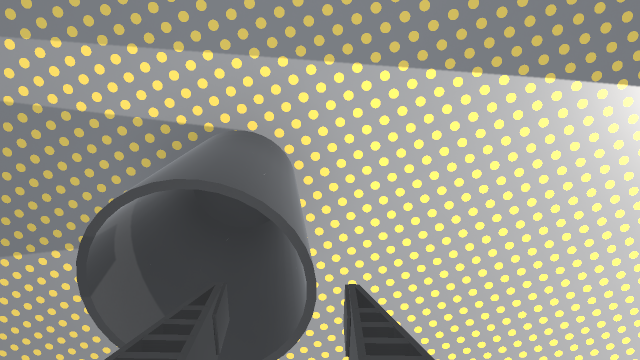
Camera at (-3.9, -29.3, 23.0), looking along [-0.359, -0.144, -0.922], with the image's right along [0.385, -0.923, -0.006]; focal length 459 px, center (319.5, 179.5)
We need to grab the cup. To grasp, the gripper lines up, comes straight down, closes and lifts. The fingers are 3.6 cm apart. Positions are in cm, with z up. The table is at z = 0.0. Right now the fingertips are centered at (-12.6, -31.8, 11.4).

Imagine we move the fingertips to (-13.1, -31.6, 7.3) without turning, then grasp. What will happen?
It's held firmly, and lifts cleanly.

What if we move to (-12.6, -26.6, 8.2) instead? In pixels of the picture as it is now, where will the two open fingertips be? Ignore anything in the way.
(106, 199) and (206, 200)

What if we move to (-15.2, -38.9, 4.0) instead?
(374, 293) and (446, 294)

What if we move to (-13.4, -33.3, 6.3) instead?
(279, 252) and (364, 253)

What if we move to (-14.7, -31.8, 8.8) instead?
(223, 300) and (318, 301)

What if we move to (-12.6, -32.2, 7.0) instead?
(259, 235) and (349, 236)

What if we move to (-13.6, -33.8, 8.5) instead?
(283, 290) and (378, 291)
